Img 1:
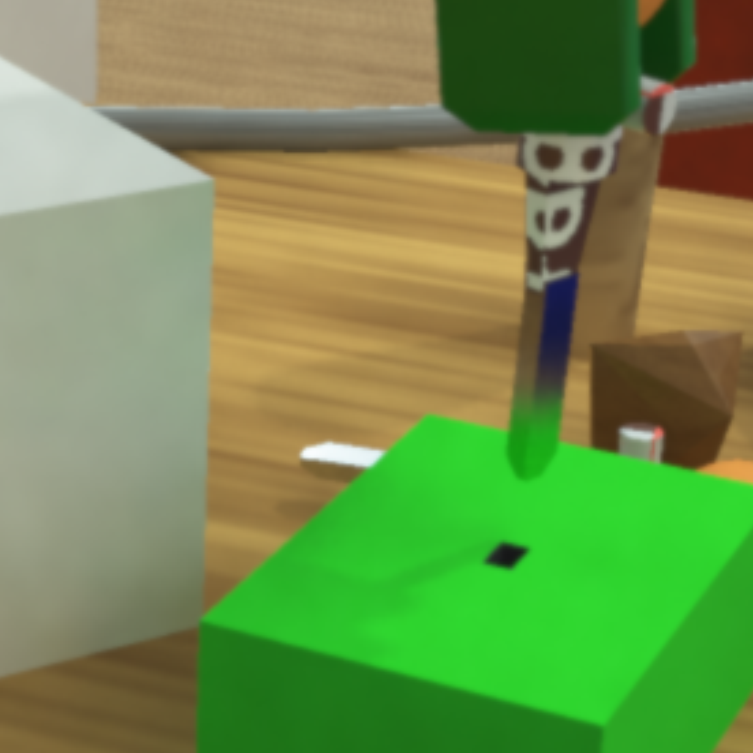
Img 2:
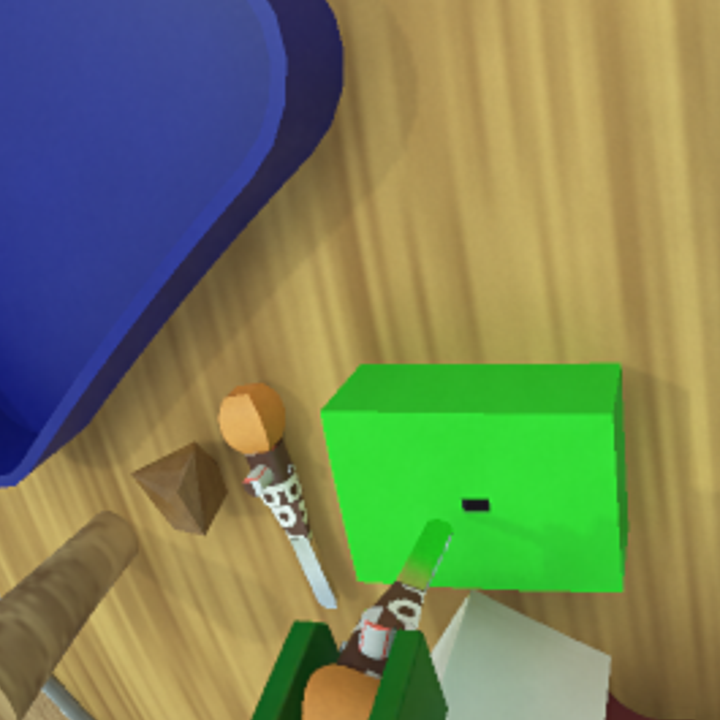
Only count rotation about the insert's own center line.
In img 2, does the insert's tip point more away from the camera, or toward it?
away
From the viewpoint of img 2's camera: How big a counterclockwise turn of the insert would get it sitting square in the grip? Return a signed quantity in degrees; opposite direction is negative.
20
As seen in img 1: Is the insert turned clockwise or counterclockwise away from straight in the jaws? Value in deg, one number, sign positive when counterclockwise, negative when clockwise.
-20
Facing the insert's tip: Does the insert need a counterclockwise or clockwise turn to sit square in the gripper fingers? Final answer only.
clockwise
